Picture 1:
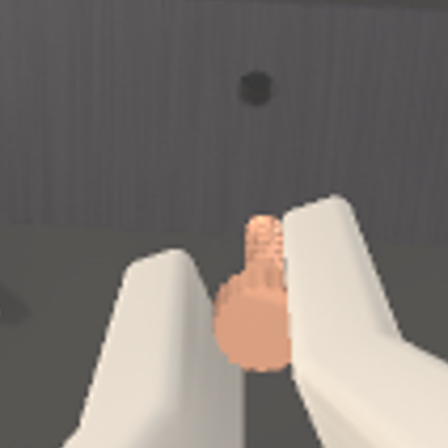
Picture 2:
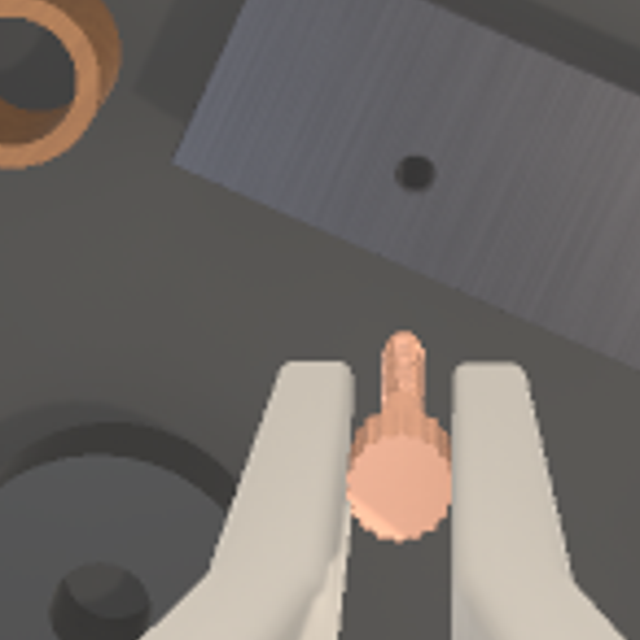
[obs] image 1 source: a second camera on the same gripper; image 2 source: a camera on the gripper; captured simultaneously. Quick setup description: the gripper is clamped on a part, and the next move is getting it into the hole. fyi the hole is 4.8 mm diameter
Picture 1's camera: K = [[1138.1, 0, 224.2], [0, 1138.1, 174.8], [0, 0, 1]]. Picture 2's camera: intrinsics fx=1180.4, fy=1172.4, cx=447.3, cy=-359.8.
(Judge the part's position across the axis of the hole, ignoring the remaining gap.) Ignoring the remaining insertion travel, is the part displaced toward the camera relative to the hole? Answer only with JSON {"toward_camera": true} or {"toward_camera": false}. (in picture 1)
{"toward_camera": false}
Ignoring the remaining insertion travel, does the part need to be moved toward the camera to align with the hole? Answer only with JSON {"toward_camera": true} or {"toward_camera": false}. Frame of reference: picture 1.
{"toward_camera": true}
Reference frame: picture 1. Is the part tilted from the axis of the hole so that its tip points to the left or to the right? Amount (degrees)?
1° right
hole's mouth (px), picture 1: (256, 90)
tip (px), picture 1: (264, 229)
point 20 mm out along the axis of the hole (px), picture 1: (256, 142)
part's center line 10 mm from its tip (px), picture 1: (263, 276)
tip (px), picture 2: (403, 349)
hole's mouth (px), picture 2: (415, 174)
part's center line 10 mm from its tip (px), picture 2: (402, 413)
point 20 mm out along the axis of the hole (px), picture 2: (410, 255)
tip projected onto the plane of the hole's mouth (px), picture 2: (415, 160)
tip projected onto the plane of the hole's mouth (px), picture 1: (262, 102)
